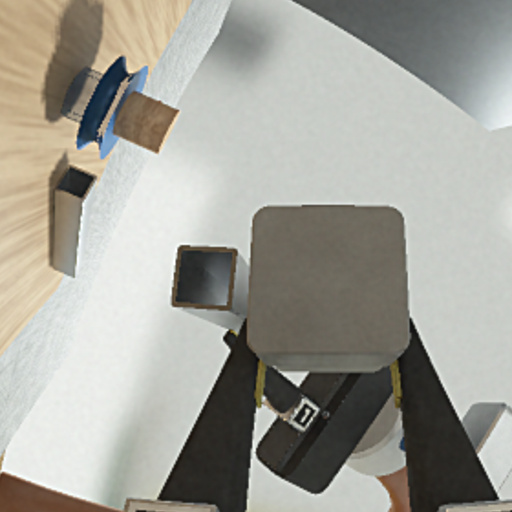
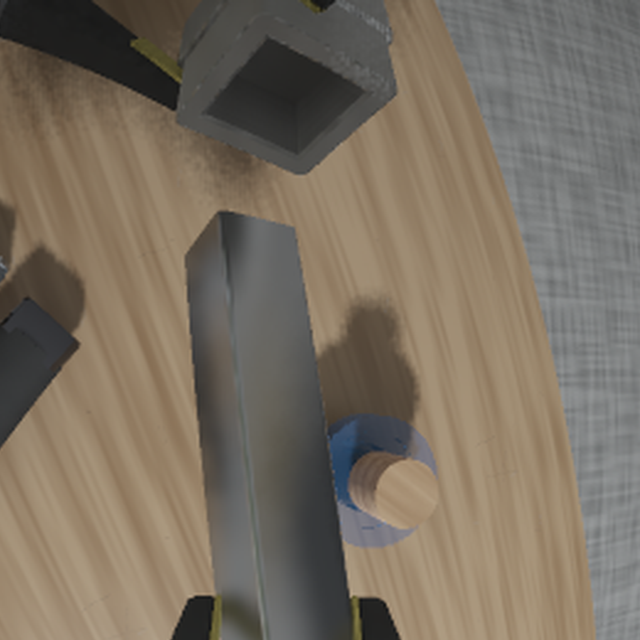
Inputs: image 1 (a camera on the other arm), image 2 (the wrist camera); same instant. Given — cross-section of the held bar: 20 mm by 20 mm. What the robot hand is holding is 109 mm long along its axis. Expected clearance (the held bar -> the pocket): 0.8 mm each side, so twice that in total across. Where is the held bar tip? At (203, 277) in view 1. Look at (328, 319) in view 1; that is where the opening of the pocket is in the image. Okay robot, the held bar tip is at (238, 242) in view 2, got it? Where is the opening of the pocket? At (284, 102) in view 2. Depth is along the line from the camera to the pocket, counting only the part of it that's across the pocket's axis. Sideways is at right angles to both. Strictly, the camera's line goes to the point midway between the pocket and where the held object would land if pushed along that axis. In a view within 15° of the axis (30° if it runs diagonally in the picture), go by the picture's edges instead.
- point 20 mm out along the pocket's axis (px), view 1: (328, 333)
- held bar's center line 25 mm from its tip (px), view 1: (220, 290)
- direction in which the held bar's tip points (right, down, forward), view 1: [0.01, -0.09, -1.00]
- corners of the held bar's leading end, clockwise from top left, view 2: (218, 208), (298, 227), (256, 272), (182, 258)
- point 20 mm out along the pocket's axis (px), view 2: (285, 168)
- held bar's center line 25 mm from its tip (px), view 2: (249, 332)
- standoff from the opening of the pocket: 2.3 mm
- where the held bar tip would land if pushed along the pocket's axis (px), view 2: (239, 235)
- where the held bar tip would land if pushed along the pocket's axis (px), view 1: (201, 274)
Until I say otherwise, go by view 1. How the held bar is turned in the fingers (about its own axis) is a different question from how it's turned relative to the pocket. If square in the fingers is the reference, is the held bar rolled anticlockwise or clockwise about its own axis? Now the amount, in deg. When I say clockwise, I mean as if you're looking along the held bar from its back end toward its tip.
31 degrees clockwise
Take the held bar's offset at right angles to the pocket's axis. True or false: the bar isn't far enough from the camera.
False
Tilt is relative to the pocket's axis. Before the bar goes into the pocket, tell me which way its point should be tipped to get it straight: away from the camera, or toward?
Away
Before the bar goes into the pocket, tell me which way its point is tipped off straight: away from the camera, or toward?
Toward
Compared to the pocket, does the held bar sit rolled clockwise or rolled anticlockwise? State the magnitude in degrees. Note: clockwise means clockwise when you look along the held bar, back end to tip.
4 degrees anticlockwise
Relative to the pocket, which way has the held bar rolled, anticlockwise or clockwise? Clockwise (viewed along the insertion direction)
anticlockwise
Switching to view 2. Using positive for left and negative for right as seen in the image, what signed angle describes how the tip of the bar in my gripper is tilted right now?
6°
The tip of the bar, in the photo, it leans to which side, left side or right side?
left
